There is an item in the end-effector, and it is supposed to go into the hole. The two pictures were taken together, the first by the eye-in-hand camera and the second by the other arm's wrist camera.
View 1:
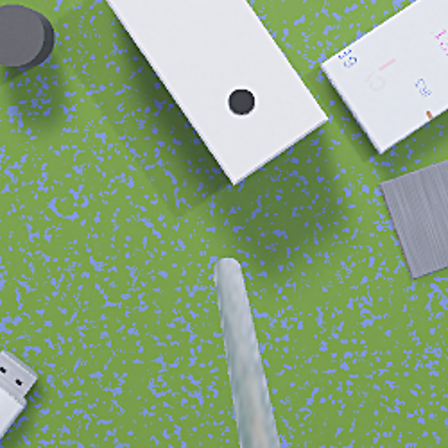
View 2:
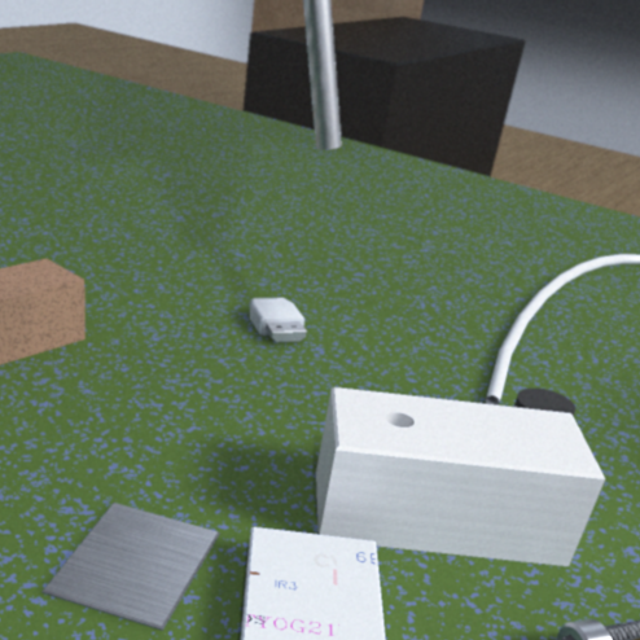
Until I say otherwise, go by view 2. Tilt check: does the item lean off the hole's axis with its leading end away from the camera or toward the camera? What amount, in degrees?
Toward, 1°

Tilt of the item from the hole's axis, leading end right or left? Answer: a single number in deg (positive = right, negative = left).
14

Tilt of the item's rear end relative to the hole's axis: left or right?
Left

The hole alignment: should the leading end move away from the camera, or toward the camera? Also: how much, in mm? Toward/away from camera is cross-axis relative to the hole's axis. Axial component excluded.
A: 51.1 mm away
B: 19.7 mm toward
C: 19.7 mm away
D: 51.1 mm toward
B

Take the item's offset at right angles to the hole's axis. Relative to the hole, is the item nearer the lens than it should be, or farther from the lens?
Farther

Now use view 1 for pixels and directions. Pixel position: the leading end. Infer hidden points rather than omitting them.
(227, 270)

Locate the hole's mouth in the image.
(241, 102)

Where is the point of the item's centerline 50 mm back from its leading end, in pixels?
(248, 381)

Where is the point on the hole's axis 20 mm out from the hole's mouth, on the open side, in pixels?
(241, 103)

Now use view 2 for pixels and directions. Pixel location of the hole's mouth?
(400, 419)

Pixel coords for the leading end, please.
(328, 147)

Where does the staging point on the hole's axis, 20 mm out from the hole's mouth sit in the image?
(415, 354)

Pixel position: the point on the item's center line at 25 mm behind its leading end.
(320, 37)

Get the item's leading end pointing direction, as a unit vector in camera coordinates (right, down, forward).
[0.14, 0.84, 0.53]

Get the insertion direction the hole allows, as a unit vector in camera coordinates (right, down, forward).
[-0.10, 0.81, 0.58]

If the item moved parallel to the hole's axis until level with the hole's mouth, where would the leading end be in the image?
(295, 368)

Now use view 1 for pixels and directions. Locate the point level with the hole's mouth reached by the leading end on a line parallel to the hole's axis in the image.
(230, 232)

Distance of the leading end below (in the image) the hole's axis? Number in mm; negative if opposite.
37.5

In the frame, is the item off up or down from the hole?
down
